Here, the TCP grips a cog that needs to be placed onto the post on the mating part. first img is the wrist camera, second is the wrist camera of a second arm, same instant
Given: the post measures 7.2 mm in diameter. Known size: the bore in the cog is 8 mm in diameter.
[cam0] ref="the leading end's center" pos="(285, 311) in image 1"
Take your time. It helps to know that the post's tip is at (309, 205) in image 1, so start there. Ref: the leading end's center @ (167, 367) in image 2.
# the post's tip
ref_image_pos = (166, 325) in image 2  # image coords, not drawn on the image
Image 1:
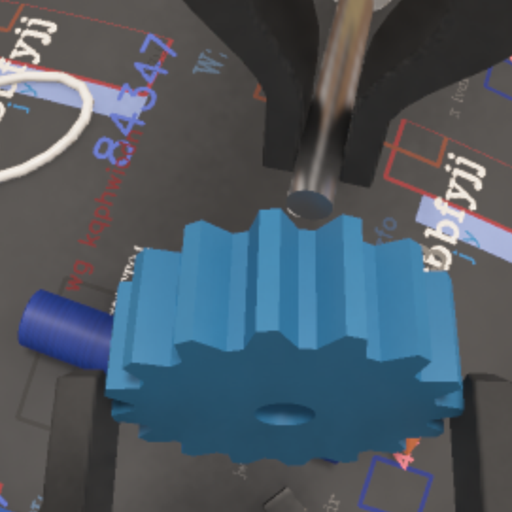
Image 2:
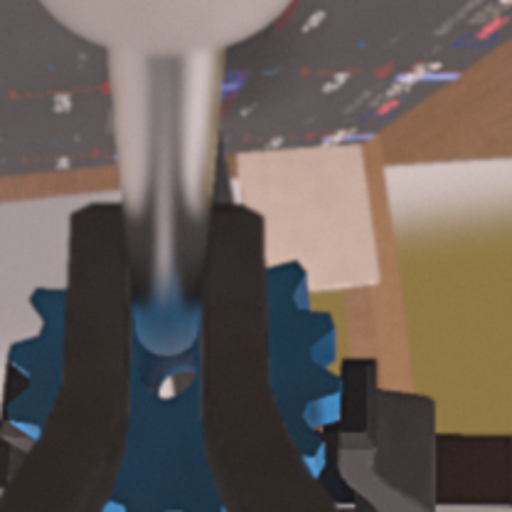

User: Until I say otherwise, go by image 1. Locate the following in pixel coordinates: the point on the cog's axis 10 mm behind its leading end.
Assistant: (285, 377)
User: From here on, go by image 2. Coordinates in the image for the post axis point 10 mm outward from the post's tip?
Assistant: (167, 351)
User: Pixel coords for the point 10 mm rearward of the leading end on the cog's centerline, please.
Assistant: (179, 387)
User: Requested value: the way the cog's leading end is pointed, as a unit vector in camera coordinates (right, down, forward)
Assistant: [-0.16, -0.32, -0.93]
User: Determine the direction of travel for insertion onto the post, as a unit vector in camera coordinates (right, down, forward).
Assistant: [0.02, -0.31, -0.95]
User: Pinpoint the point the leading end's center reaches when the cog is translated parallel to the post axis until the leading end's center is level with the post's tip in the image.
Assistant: (167, 322)
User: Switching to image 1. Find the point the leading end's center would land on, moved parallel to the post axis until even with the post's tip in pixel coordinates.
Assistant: (309, 206)
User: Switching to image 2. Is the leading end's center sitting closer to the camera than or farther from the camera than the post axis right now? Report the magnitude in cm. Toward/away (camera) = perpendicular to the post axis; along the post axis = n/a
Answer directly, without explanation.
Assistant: 0.04 cm farther
